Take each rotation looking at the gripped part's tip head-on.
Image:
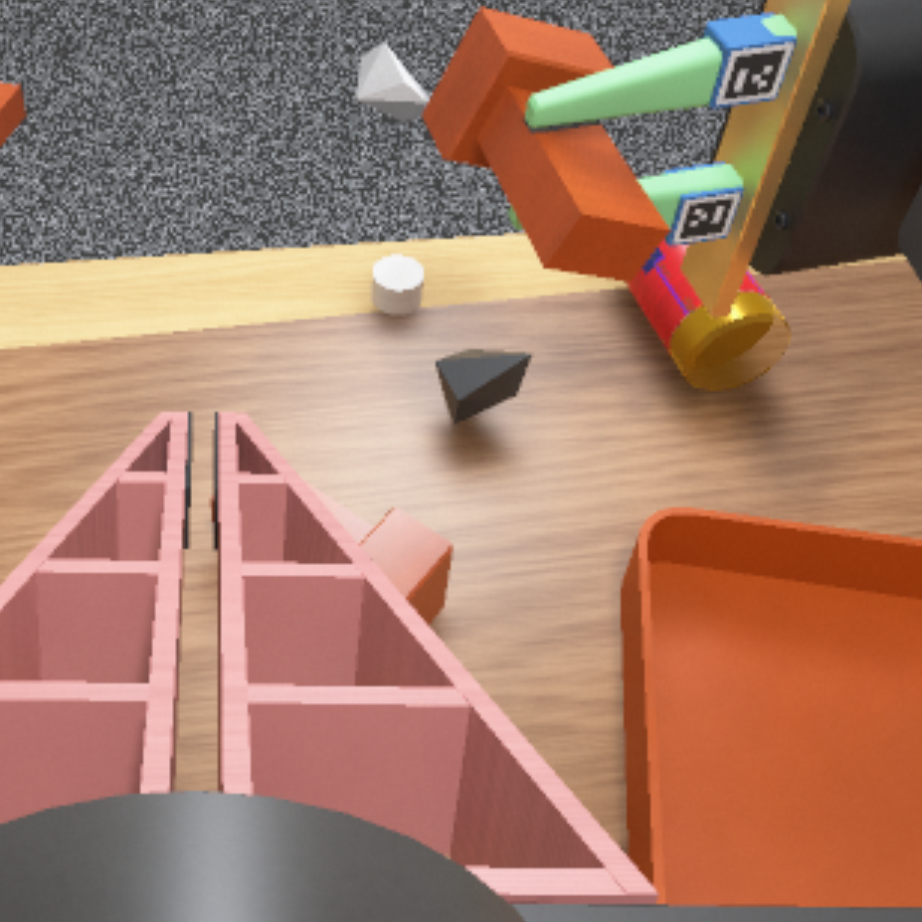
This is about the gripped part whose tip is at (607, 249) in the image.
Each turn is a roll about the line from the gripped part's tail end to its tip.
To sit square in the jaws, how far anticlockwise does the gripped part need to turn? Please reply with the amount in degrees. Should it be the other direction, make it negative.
22
